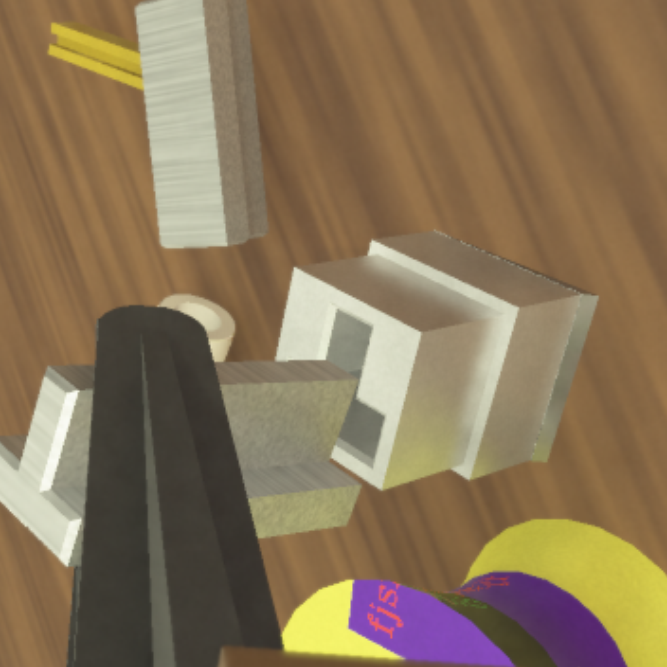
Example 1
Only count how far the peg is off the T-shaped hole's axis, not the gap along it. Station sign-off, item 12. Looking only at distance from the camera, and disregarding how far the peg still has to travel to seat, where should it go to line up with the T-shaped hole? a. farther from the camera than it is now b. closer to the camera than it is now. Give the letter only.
a
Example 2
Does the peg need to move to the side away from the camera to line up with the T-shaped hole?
Yes
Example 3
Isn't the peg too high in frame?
No
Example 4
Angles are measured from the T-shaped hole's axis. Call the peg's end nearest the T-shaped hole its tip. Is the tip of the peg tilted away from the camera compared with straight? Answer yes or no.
yes
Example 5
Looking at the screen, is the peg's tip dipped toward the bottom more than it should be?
Yes
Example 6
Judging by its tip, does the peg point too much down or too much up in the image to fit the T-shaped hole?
down
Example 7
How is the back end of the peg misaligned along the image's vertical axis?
Tilted up
